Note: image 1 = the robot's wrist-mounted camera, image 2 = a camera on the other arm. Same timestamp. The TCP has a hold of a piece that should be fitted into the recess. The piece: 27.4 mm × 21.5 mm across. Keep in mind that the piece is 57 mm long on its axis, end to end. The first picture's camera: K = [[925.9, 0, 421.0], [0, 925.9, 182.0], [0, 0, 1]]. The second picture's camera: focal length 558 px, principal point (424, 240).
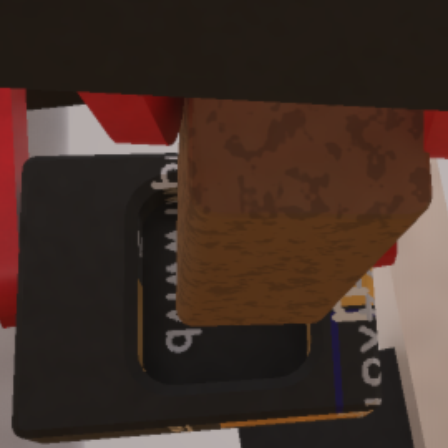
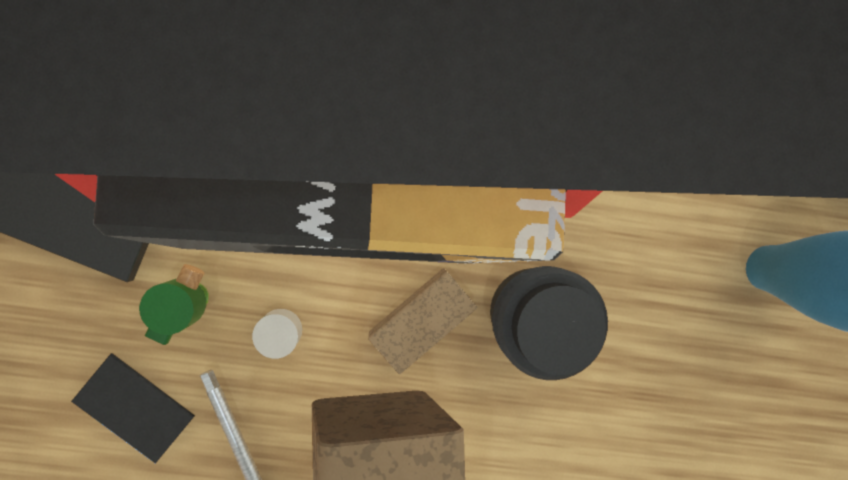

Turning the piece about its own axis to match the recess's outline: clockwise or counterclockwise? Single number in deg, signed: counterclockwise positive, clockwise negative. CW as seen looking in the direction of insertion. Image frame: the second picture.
+1
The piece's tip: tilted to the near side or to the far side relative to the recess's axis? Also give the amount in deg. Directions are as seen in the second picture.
Near side, 1°
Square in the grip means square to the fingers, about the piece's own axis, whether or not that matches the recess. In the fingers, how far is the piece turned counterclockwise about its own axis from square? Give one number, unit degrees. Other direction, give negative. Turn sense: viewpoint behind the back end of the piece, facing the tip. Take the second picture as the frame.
+5
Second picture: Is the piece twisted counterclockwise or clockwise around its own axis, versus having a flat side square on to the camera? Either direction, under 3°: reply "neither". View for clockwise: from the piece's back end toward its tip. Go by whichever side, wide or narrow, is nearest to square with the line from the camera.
Clockwise
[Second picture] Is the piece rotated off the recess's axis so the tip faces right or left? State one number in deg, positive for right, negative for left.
-4
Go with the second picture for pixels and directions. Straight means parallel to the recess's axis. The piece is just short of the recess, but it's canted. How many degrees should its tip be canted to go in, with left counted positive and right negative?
-4°
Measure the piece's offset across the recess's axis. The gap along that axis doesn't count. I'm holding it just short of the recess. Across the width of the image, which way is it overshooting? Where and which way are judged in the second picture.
To the right.
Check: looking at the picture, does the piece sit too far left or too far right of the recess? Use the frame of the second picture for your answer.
Too far right
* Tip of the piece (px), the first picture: (252, 232)
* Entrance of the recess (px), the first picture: (223, 277)
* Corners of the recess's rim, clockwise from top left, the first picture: (136, 184), (302, 179), (313, 373), (136, 386)
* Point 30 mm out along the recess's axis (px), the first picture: (220, 231)
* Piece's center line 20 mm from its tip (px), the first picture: (266, 192)
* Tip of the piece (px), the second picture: (380, 412)
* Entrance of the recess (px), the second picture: (360, 254)
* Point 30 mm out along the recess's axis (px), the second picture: (350, 436)
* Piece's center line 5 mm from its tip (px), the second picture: (381, 443)
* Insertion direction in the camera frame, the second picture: [0.05, -1.00, 0.06]
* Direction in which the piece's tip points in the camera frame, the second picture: [-0.03, -1.00, 0.03]
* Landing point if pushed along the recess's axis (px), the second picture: (388, 256)
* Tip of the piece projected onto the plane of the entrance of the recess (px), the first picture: (250, 272)
